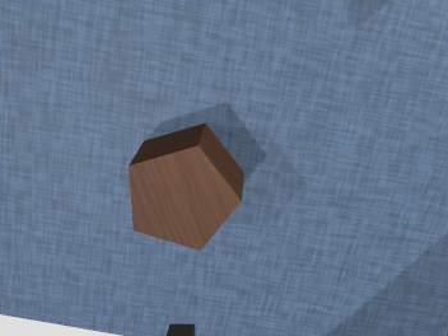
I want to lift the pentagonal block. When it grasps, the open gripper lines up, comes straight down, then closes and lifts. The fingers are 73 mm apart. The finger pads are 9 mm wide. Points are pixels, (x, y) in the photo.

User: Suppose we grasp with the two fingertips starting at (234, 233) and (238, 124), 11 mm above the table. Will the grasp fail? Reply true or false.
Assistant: true
